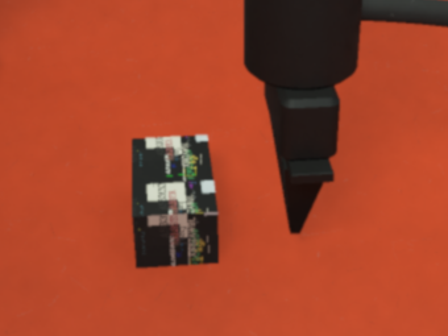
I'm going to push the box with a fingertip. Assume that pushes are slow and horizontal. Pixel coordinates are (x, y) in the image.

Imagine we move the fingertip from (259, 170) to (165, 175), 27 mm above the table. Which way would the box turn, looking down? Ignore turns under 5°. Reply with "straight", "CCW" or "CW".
CCW
